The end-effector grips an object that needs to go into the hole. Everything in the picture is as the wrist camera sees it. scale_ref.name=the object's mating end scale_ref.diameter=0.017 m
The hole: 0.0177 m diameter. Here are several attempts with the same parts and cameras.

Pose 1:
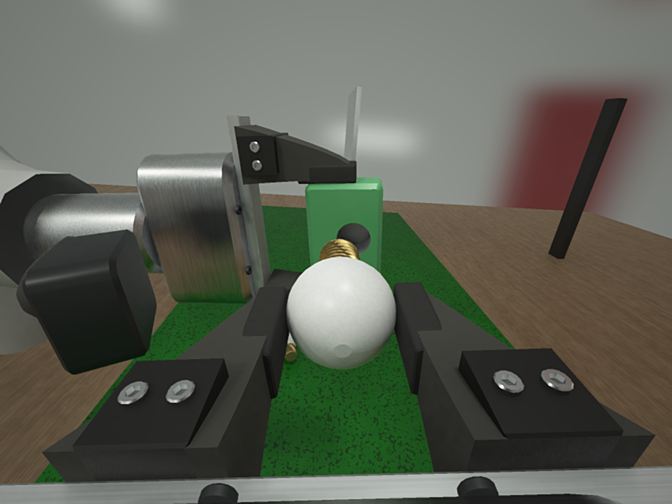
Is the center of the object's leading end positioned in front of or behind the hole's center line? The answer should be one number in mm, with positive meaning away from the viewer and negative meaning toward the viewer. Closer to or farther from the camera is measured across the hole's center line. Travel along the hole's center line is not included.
-3
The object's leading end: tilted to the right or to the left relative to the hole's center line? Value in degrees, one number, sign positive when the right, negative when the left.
-6.8
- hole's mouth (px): [353, 239]
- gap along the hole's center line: 29 mm

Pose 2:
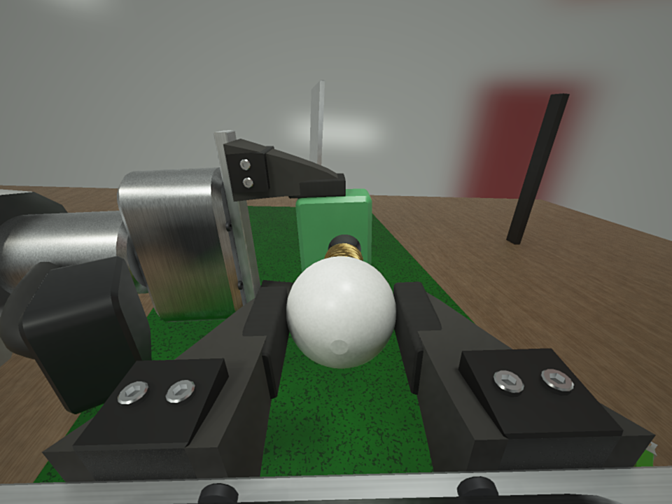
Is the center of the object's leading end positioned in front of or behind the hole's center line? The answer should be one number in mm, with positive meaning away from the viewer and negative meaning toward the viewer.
-9
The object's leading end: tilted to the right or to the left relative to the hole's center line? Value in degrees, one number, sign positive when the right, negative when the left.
+2.7
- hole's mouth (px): [344, 249]
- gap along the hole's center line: 30 mm

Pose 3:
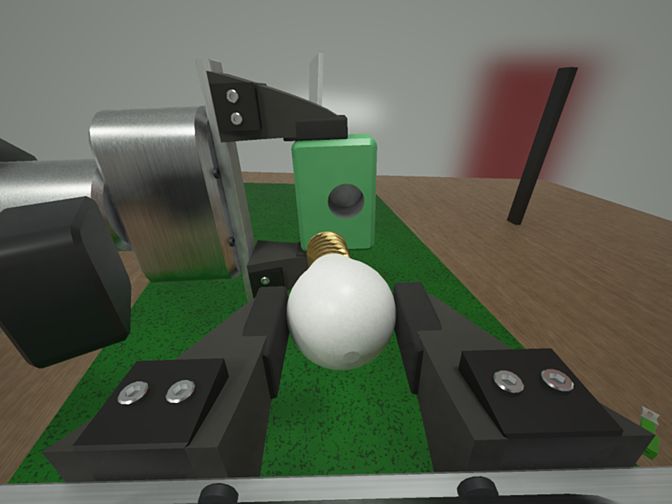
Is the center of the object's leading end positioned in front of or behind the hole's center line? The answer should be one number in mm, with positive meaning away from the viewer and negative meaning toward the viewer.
+10
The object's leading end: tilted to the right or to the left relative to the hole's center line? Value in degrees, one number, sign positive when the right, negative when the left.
-8.0
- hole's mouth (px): [346, 201]
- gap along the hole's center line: 28 mm

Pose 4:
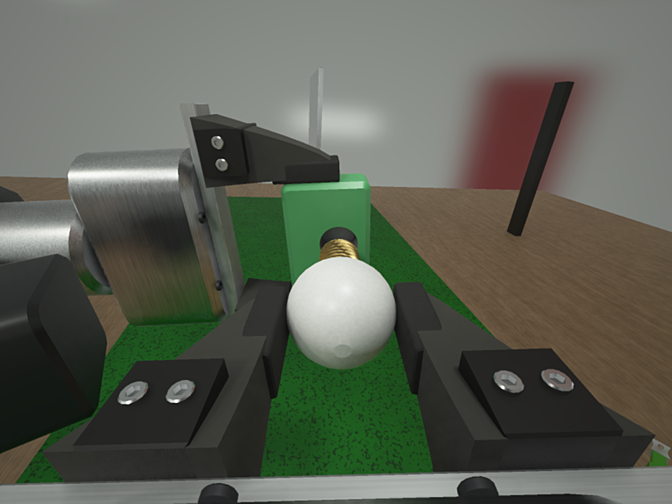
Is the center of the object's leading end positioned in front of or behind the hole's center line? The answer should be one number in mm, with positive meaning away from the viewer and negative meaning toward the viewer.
0
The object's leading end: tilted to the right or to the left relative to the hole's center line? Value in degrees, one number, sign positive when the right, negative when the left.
0.0
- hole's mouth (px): [338, 244]
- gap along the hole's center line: 11 mm

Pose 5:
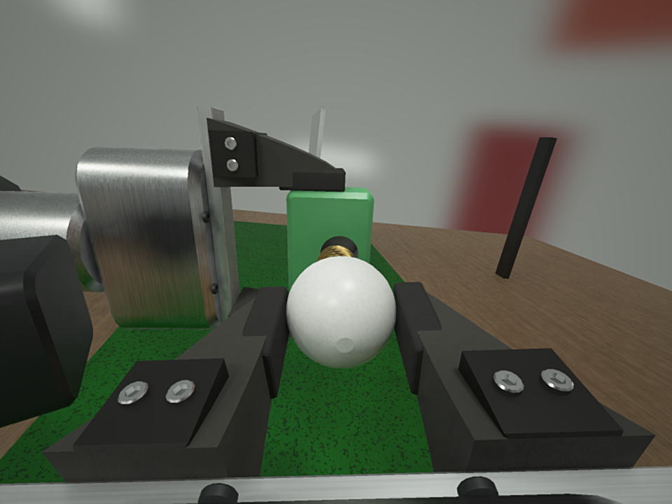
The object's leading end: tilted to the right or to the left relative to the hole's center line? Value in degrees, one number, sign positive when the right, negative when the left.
-1.9
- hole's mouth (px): [339, 254]
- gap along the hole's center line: 10 mm

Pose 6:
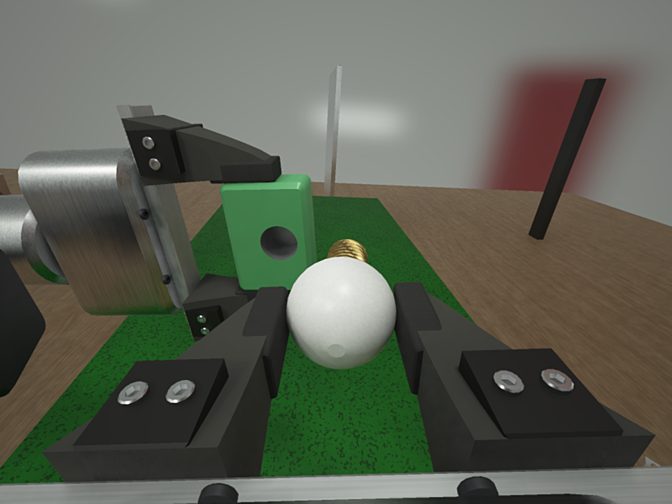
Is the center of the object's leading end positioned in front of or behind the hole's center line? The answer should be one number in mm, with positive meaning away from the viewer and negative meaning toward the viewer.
-10
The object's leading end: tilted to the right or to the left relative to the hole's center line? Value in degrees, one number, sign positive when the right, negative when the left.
+1.8
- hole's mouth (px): [278, 243]
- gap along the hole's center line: 12 mm

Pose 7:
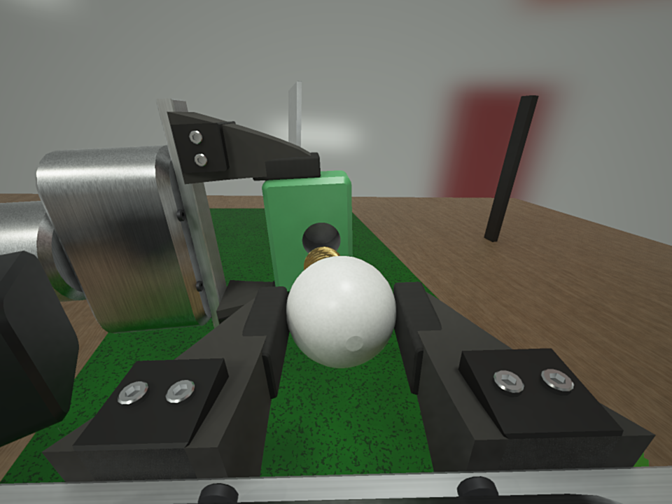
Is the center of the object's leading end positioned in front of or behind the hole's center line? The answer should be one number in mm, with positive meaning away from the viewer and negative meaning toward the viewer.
+6
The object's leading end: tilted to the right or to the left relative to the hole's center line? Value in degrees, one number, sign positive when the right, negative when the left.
-7.3
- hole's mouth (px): [321, 240]
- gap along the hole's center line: 13 mm
